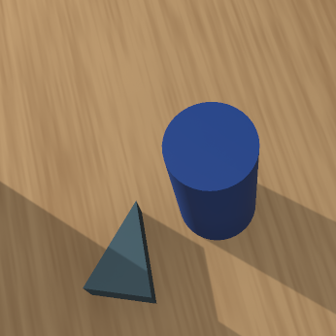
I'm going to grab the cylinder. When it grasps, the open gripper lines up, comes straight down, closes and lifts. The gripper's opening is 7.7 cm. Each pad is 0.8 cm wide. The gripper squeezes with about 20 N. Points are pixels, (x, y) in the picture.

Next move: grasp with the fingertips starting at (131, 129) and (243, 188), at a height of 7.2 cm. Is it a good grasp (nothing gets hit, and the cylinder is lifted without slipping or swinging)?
No
